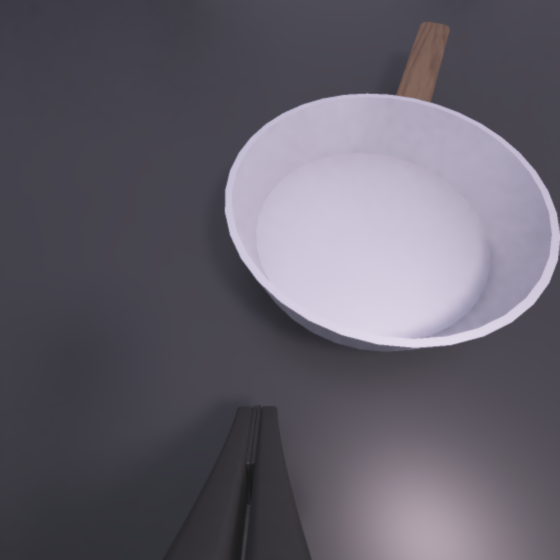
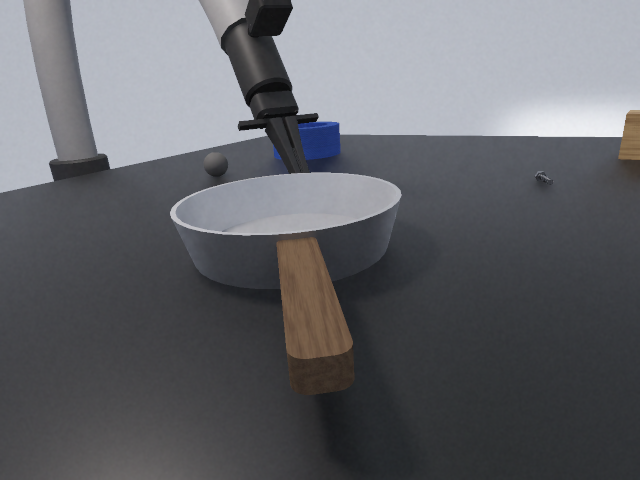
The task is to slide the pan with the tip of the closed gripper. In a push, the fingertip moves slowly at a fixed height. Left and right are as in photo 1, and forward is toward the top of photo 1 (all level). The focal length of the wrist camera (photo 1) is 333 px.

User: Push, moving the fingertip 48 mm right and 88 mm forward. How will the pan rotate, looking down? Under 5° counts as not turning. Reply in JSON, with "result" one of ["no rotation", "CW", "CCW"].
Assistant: {"result": "no rotation"}
